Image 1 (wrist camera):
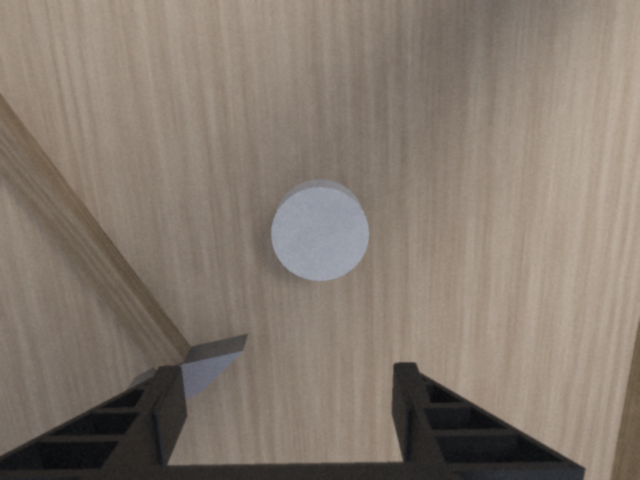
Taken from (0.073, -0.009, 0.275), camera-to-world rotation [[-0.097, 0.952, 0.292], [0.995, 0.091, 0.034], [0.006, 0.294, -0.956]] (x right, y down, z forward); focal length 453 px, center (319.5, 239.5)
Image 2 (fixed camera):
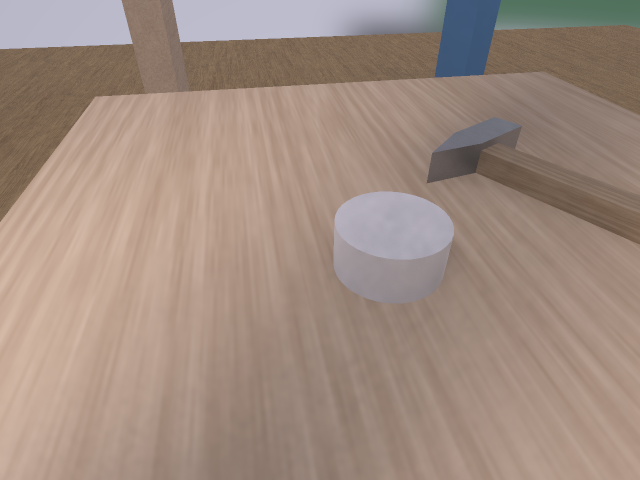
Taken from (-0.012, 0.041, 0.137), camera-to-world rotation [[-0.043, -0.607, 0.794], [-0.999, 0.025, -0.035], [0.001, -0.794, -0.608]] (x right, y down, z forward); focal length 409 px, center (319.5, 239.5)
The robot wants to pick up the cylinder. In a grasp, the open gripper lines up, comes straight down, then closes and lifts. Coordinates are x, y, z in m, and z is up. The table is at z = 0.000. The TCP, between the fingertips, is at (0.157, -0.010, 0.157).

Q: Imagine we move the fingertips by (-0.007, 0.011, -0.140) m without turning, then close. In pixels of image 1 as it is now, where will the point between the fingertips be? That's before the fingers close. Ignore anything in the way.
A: (322, 237)

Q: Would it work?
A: Yes

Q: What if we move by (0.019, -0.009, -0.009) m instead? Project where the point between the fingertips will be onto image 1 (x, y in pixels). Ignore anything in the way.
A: (258, 419)

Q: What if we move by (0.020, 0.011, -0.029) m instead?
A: (318, 390)

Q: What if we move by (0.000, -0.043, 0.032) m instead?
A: (94, 458)

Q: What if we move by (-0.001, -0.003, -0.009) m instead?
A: (280, 370)
